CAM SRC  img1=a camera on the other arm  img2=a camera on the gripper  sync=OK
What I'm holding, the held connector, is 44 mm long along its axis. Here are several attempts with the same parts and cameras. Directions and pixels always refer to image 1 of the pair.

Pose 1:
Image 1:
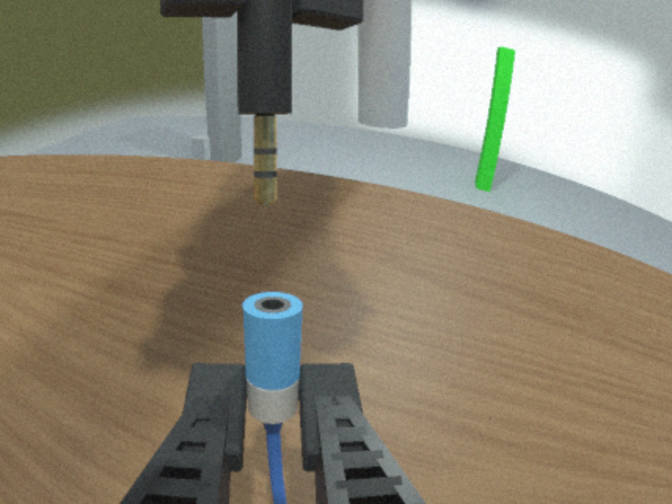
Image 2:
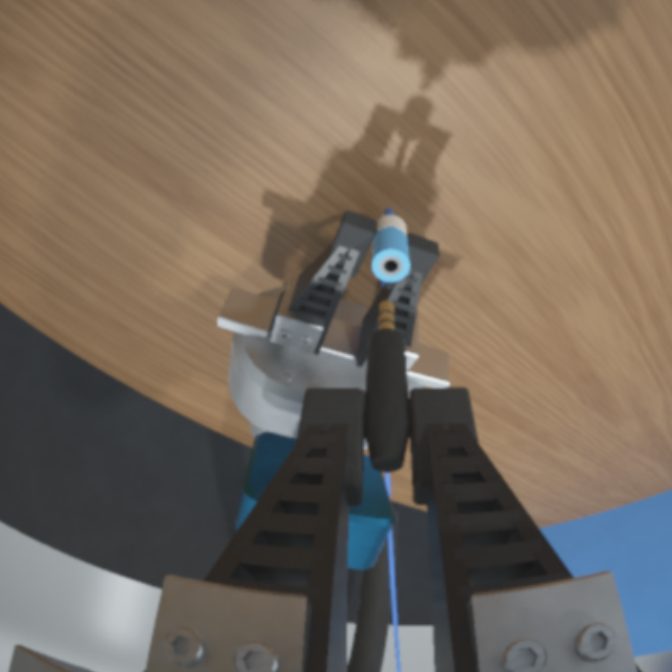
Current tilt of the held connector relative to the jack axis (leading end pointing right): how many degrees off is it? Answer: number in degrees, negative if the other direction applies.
0
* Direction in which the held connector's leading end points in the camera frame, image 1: [0.01, 0.90, 0.43]
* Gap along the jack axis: 18 mm

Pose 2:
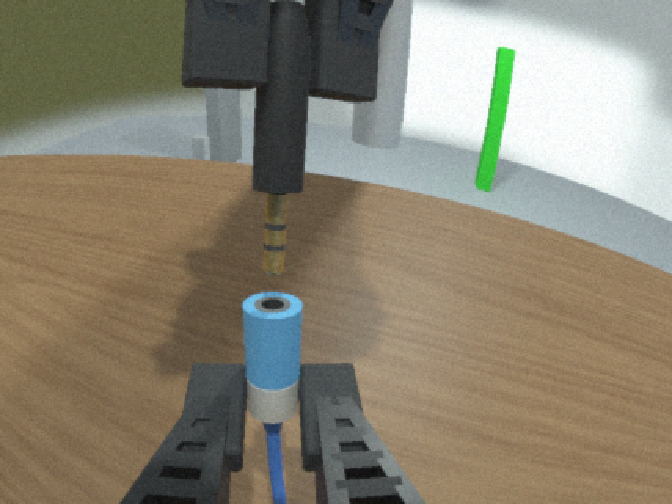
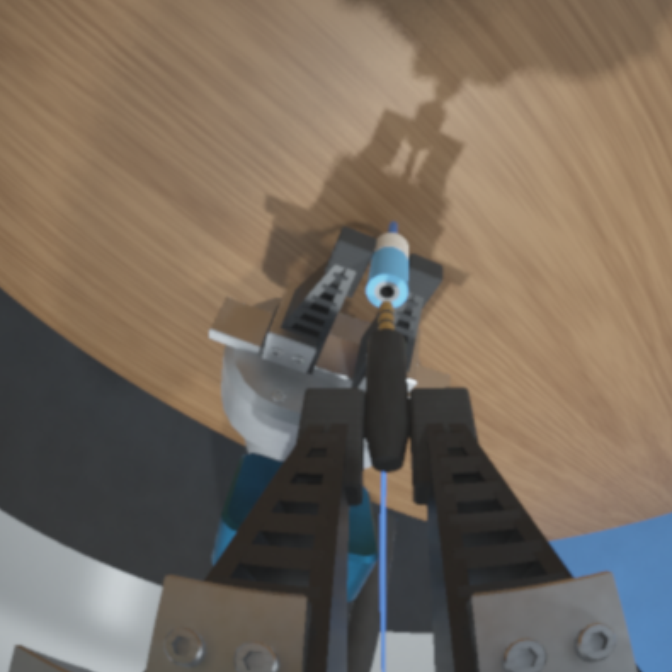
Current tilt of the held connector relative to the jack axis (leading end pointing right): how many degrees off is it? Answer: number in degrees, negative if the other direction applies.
-3
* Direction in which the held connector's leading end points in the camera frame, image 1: [-0.05, 0.91, 0.41]
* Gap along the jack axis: 6 mm

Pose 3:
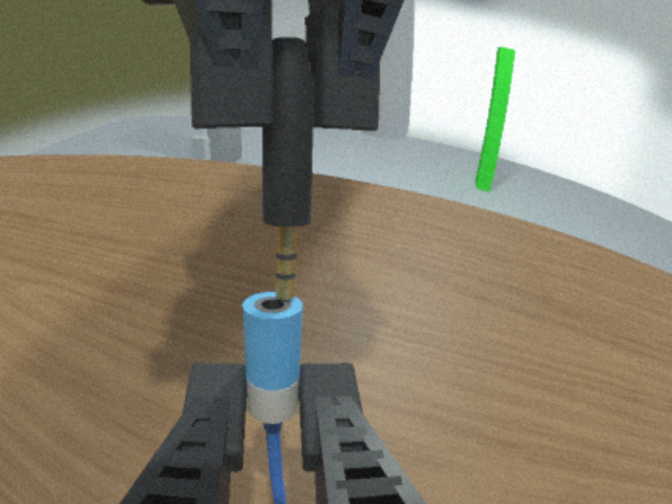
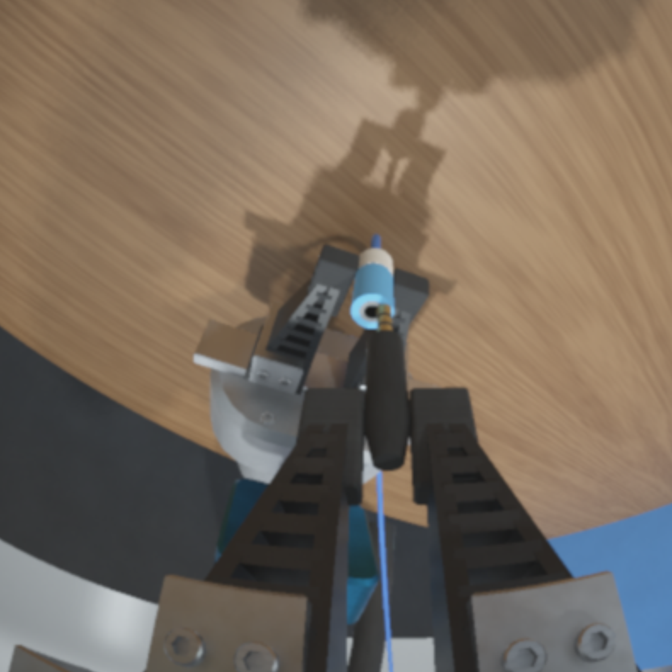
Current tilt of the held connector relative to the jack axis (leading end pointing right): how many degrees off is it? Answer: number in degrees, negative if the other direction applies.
0
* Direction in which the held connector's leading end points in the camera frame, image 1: [0.00, 0.91, 0.41]
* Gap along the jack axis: 0 mm

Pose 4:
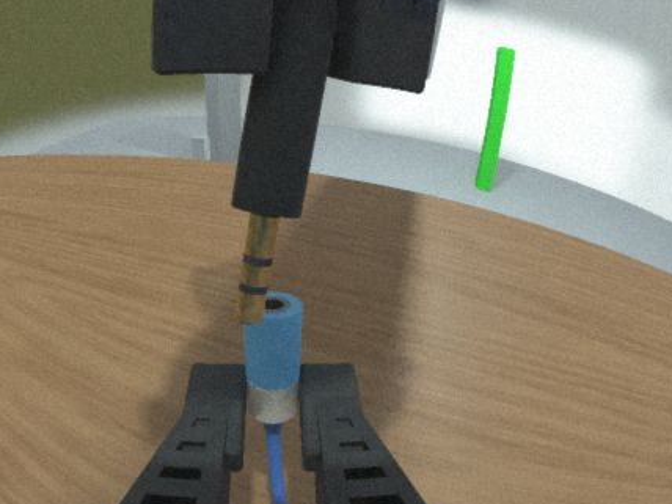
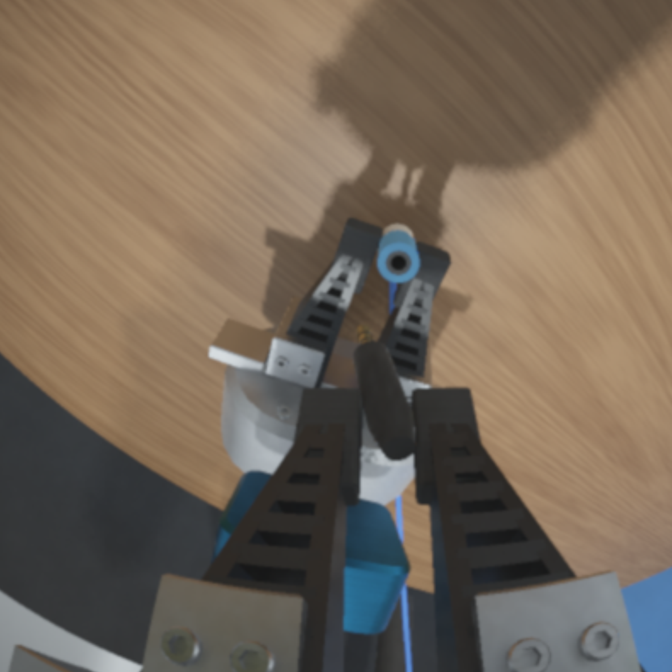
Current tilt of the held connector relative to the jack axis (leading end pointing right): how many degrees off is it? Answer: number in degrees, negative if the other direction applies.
-10
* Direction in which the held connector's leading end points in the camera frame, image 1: [-0.17, 0.92, 0.37]
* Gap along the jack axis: 7 mm

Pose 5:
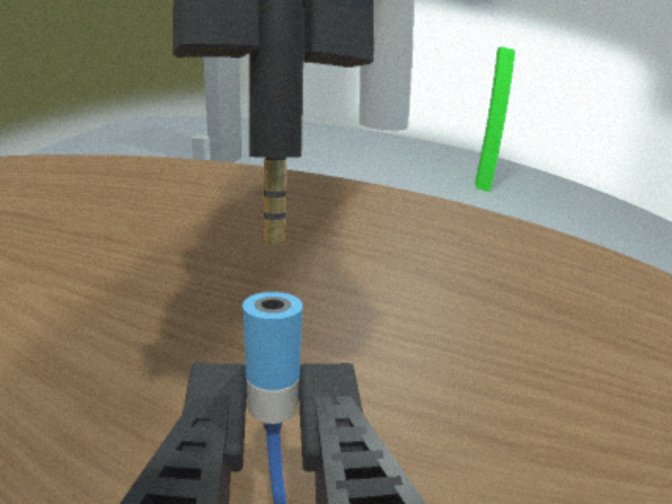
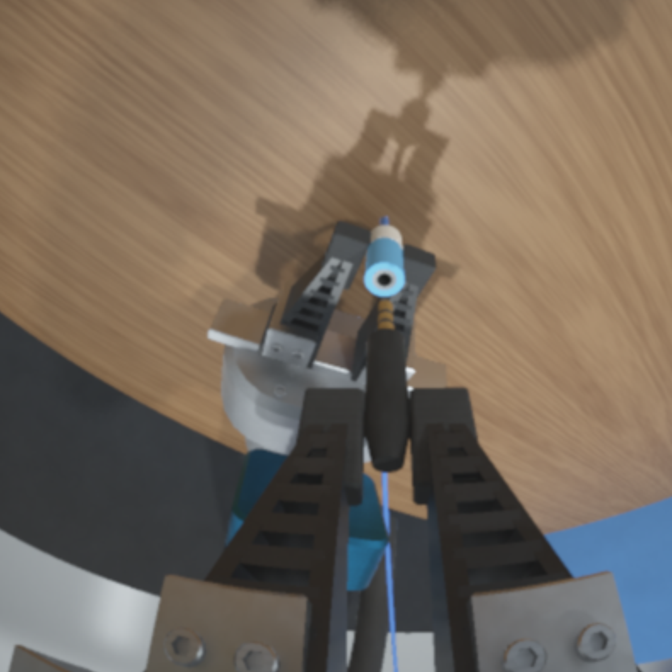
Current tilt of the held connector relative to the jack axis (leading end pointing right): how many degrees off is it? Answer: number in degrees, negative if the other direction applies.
-1
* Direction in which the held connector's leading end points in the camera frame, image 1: [-0.01, 0.90, 0.44]
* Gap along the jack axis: 11 mm

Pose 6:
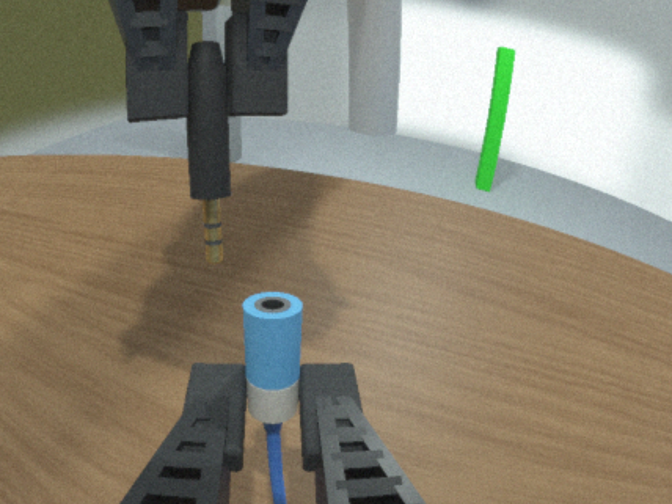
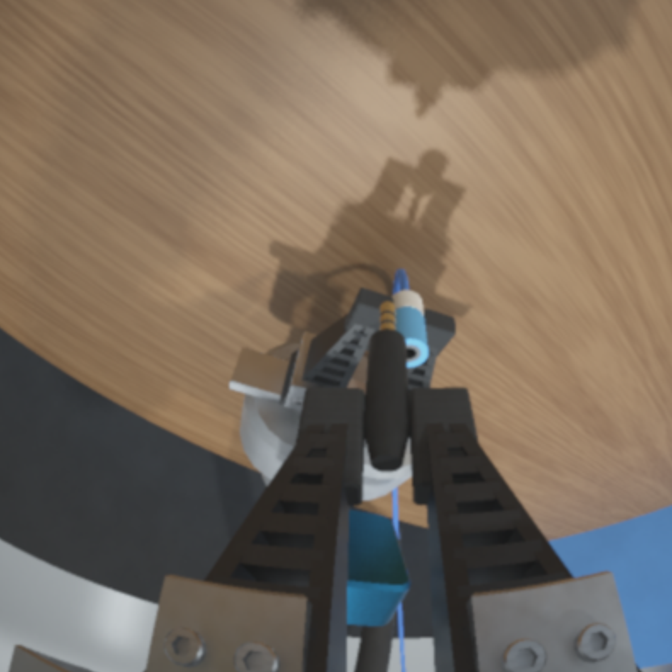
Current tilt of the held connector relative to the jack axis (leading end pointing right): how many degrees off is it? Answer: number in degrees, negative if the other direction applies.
1
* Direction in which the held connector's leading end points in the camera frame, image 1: [0.01, 0.90, 0.44]
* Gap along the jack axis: 3 mm
